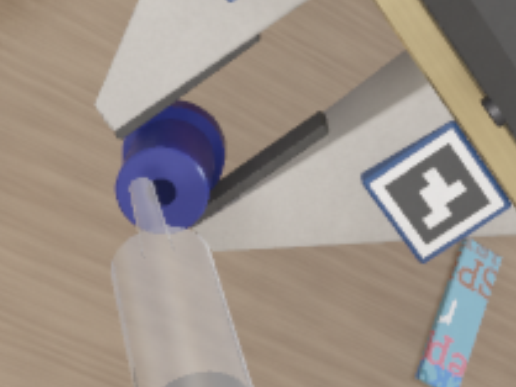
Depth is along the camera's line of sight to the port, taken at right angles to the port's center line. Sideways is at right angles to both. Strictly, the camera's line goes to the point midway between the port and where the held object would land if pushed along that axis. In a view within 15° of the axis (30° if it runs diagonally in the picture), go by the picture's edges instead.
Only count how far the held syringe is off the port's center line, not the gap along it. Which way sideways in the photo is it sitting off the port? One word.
left

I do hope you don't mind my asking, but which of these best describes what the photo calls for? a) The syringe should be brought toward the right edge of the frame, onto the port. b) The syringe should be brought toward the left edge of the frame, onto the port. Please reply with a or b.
a

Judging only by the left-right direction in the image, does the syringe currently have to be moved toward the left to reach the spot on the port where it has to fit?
No

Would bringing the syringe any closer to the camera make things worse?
Yes

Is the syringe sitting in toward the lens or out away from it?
in

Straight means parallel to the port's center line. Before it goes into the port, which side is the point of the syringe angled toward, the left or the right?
It's angled toward the left.

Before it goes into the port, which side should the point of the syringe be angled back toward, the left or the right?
It should be angled back toward the right.

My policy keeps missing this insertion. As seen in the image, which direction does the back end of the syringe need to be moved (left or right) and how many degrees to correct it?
Left, 20 degrees

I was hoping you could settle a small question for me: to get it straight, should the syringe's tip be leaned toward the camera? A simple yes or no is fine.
No

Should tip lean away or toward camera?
away

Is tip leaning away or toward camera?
toward
